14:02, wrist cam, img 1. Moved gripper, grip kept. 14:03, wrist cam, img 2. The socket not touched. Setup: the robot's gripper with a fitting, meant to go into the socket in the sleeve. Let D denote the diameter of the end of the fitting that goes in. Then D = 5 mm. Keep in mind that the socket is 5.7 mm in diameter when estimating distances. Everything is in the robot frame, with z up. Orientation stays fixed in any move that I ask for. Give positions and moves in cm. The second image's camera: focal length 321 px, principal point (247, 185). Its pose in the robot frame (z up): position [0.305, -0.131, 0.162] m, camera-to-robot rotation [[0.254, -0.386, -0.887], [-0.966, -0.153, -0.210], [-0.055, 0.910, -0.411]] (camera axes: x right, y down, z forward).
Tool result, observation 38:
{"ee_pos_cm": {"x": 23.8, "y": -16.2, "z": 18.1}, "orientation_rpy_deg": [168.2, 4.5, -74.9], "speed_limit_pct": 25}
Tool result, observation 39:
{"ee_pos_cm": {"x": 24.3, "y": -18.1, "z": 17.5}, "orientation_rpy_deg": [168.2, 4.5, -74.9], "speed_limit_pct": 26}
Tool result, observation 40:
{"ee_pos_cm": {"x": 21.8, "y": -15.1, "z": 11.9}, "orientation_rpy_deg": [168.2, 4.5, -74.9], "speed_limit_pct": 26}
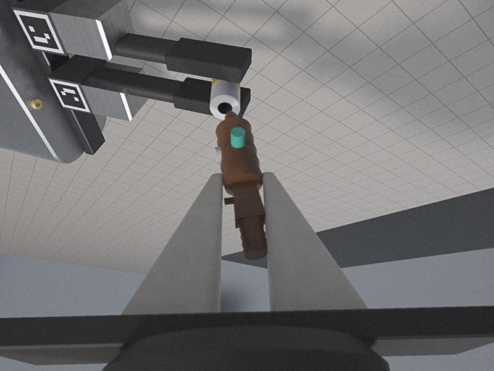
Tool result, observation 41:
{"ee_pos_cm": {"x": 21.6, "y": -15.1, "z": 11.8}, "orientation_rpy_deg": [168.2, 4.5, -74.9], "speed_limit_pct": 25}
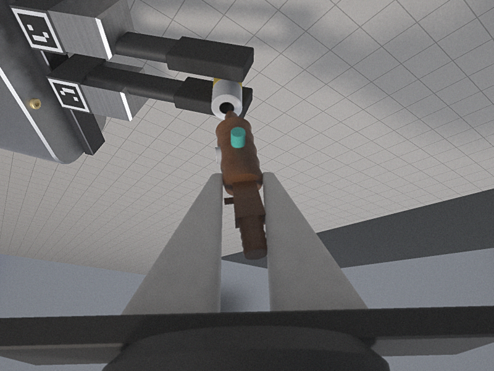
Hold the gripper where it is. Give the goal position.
{"x": 21.6, "y": -15.1, "z": 11.8}
